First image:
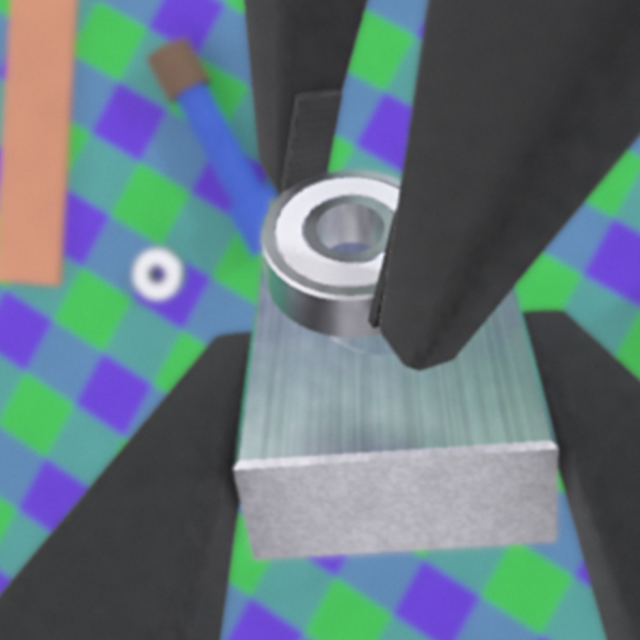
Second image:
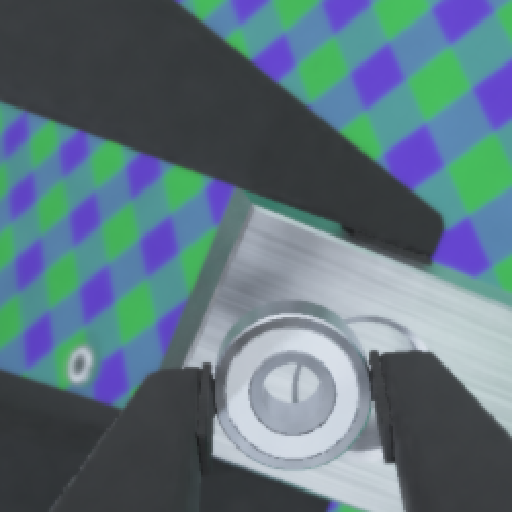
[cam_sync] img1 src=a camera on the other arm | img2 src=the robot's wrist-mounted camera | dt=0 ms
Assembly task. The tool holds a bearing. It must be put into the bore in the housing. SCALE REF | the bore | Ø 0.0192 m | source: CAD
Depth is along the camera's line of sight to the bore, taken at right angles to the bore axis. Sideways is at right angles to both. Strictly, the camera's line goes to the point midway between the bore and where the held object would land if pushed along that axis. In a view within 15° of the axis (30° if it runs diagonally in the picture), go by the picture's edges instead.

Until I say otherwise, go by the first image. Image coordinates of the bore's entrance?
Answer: (391, 297)

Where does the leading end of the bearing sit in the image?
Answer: (351, 266)

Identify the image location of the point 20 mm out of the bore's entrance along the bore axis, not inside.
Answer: (379, 172)

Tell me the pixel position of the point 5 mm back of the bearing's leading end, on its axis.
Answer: (350, 233)

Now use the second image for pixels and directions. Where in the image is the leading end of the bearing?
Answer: (291, 374)

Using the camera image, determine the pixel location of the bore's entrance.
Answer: (364, 389)

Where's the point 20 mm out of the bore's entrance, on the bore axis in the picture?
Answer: (405, 450)

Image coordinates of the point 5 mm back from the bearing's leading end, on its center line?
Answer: (292, 390)

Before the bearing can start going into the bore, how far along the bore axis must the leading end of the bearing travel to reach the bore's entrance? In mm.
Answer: 19 mm

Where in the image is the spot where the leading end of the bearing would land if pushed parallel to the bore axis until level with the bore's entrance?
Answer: (265, 324)

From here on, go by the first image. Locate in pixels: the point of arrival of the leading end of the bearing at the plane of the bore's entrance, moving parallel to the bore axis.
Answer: (367, 396)

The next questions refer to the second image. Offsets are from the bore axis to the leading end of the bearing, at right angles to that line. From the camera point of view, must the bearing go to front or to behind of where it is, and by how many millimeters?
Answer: To behind, 16 mm

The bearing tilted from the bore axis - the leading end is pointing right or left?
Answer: right

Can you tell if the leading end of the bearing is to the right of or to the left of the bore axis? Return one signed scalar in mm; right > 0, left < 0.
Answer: -7

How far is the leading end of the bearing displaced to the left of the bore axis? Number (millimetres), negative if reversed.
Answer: 7

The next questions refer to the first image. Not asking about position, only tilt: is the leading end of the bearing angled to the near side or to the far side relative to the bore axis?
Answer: far side

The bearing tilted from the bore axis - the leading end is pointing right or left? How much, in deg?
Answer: 3.7° left

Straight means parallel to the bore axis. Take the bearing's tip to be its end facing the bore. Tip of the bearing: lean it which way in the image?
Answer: Right
